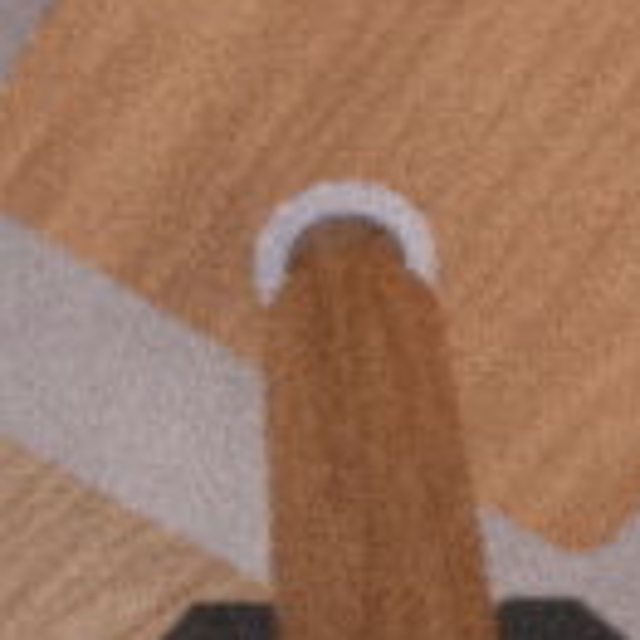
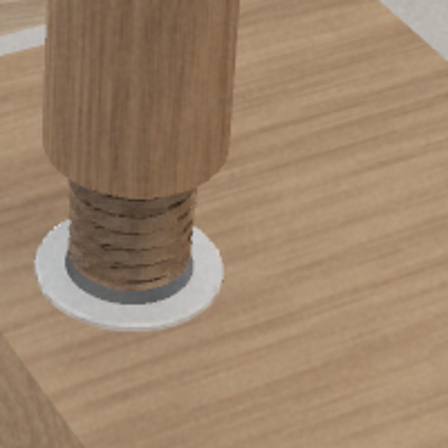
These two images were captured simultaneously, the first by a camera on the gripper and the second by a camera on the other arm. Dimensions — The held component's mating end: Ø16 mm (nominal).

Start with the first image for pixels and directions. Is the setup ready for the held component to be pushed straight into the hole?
Yes. It's lined up and straight, so push it straight in.
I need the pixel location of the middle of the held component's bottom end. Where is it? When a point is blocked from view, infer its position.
(346, 273)
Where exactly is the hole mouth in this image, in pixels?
(346, 268)
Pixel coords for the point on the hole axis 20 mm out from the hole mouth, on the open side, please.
(354, 339)
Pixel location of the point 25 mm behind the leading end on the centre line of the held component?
(356, 366)
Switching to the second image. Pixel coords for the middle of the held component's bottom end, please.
(129, 253)
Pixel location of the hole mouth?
(129, 262)
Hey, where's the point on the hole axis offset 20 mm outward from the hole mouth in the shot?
(136, 130)
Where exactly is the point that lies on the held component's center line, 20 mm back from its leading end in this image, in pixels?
(136, 120)
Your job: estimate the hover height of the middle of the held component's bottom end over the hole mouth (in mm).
1.4
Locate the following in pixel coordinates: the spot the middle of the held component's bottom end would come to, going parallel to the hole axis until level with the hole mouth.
(129, 262)
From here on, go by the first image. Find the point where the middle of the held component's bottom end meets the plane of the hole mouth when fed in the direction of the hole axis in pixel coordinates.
(345, 268)
